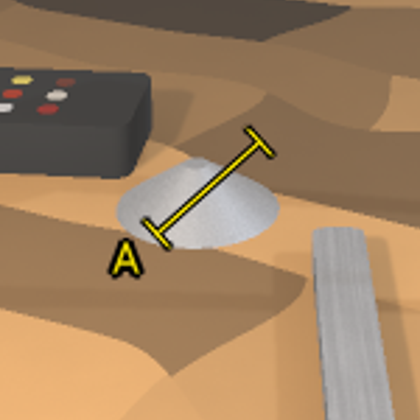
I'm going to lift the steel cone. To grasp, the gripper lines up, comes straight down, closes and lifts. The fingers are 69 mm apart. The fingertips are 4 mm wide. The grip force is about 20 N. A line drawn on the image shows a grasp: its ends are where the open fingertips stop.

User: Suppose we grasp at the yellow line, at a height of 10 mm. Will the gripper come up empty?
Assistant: Yes
